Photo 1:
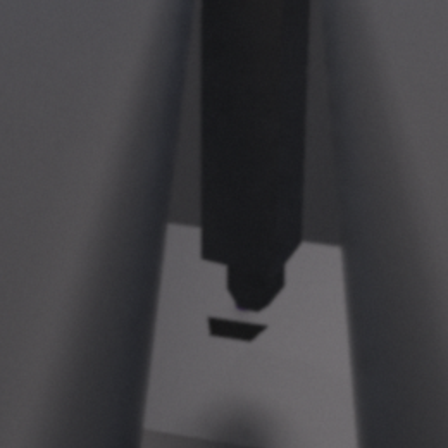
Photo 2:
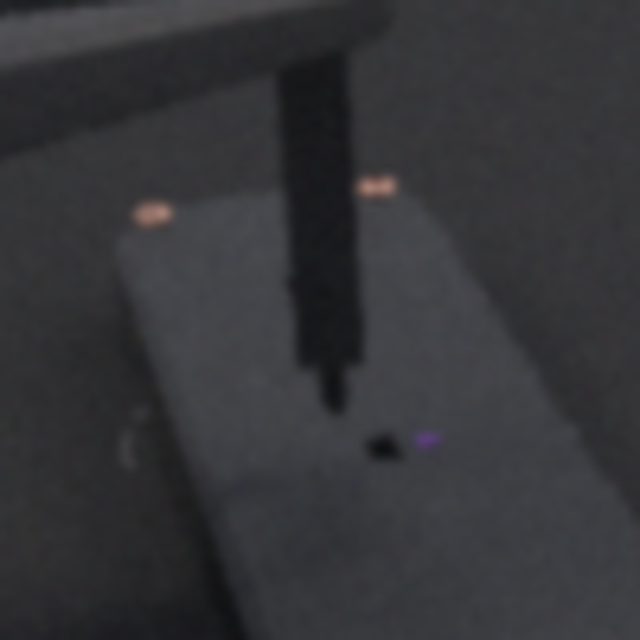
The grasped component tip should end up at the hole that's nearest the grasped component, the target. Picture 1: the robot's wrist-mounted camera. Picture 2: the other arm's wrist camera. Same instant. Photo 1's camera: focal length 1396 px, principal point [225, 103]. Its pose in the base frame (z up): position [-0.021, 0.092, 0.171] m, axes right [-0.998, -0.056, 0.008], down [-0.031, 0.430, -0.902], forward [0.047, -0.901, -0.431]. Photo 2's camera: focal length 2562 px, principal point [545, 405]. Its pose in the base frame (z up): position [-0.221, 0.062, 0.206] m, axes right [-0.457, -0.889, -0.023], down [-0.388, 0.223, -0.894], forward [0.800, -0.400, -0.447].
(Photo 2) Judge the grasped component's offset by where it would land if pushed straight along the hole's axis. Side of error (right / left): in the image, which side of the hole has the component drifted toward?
Left

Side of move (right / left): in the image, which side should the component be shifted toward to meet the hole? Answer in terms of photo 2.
Right

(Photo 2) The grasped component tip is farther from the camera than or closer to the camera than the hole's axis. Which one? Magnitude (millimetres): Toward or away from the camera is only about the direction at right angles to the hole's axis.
4 mm closer

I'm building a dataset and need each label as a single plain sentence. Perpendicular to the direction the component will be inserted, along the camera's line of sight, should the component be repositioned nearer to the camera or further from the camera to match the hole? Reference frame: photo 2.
It should be repositioned further from the camera.

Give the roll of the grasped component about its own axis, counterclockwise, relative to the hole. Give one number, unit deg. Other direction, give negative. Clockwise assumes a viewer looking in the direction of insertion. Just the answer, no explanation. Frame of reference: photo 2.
-10

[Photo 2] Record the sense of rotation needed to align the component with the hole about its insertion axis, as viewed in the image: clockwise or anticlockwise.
anticlockwise

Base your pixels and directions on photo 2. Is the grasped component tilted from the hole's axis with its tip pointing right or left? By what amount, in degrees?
0°
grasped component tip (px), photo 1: [250, 306]
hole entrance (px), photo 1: [234, 329]
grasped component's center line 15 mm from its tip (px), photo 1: [253, 164]
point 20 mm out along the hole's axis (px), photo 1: [236, 150]
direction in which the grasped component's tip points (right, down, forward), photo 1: [-0.01, 0.90, 0.43]
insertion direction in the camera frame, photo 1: [-0.01, 0.90, 0.43]
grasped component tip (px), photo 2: [334, 408]
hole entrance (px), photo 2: [383, 448]
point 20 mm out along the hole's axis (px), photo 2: [372, 260]
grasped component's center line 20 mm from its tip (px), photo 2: [321, 212]
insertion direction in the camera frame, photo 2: [0.02, 0.89, 0.45]
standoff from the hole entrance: 7 mm
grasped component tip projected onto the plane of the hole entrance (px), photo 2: [338, 469]
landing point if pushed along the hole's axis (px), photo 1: [249, 363]

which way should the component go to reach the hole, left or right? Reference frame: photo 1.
left

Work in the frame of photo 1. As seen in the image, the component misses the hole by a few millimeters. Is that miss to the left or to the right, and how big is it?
To the right, 2 mm
